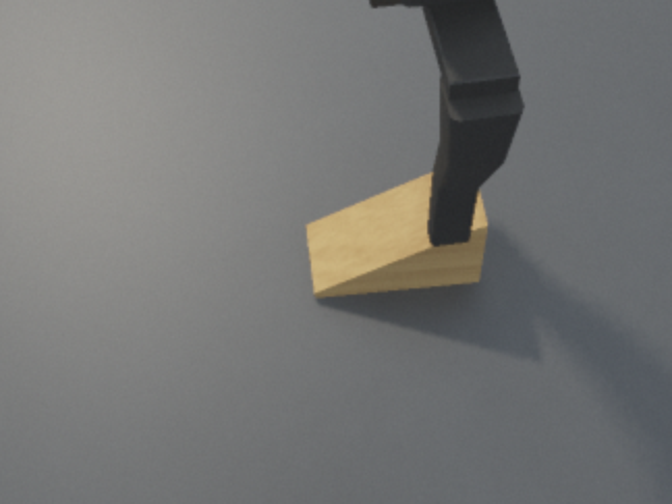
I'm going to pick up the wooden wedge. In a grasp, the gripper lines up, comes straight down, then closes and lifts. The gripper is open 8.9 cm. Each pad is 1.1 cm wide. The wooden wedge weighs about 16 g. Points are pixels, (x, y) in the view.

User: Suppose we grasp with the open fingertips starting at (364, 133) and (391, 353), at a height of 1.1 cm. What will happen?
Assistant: It's held firmly, and lifts cleanly.
